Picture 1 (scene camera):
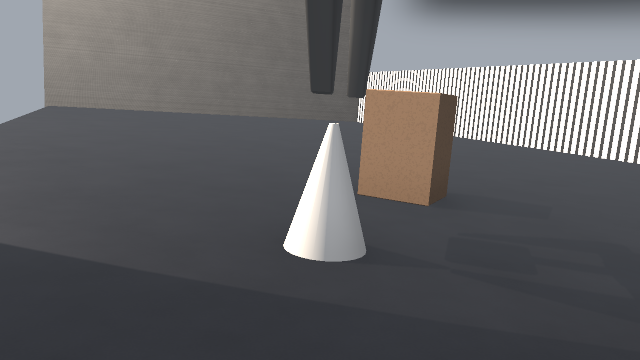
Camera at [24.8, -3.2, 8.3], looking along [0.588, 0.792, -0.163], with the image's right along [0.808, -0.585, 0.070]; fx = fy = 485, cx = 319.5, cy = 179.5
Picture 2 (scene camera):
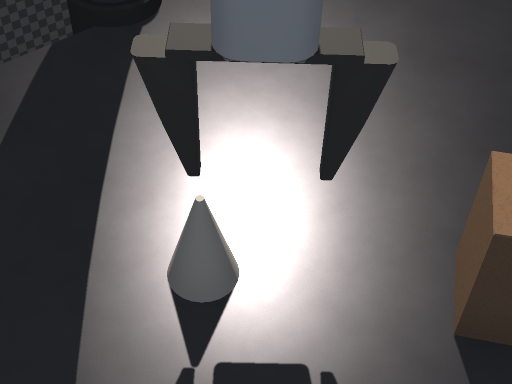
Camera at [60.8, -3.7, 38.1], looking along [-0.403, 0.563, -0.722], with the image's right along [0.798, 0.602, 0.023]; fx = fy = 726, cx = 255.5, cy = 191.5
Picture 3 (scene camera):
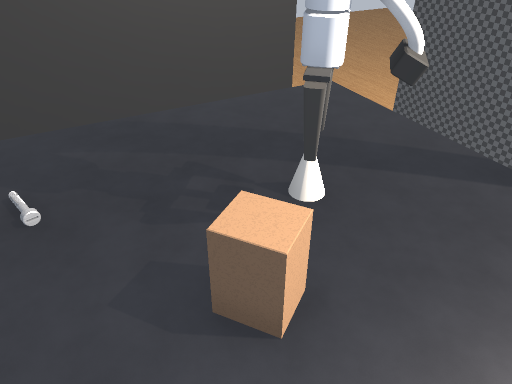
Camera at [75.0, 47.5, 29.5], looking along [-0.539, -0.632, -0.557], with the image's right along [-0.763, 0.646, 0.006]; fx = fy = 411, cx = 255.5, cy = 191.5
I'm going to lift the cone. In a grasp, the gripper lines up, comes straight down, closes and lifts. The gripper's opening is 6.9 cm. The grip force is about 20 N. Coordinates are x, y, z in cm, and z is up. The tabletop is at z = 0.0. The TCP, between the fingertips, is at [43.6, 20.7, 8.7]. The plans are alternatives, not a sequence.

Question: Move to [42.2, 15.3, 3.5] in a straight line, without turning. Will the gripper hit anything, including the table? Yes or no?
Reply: No

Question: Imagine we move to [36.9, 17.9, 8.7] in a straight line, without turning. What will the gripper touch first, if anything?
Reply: Nothing

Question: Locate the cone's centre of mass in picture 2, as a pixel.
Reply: [202, 253]

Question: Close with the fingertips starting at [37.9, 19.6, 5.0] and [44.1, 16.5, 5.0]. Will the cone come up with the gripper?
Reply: Yes.

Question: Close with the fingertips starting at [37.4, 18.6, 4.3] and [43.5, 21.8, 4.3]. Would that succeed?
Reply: No

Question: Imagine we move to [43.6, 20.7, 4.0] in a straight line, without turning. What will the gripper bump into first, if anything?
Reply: The cone

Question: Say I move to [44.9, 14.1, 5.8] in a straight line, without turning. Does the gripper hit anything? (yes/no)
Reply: no

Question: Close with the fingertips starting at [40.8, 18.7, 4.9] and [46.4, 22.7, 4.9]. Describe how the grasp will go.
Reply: A finger hits the cone on the way in.

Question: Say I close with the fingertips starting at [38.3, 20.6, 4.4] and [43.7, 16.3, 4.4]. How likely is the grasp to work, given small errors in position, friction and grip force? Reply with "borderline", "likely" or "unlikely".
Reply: likely

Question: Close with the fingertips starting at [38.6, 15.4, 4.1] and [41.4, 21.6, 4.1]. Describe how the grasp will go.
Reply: It slips out as the fingers close.

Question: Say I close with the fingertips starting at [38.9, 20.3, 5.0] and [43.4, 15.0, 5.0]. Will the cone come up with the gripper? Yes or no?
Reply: Yes

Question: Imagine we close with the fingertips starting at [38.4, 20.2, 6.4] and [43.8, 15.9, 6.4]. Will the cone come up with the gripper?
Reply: Yes.

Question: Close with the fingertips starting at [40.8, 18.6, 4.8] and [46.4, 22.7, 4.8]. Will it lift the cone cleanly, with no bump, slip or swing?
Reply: No.

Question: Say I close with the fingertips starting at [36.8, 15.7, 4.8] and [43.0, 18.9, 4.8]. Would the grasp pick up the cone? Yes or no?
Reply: Yes

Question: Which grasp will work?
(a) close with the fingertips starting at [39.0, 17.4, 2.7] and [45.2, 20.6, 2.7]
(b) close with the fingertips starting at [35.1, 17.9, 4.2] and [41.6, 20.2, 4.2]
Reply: (a)
